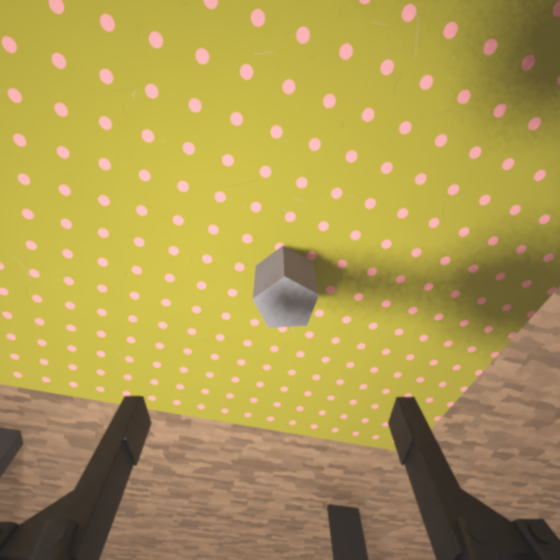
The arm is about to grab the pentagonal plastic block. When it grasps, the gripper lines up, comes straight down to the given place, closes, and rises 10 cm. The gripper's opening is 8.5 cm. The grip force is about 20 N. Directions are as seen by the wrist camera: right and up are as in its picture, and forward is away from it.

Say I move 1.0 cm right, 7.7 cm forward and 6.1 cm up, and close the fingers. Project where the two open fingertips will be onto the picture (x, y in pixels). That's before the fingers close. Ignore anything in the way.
(218, 251) and (363, 253)

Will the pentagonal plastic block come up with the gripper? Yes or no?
No

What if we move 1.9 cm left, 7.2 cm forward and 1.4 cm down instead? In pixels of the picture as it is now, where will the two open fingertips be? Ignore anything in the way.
(165, 383) and (315, 384)
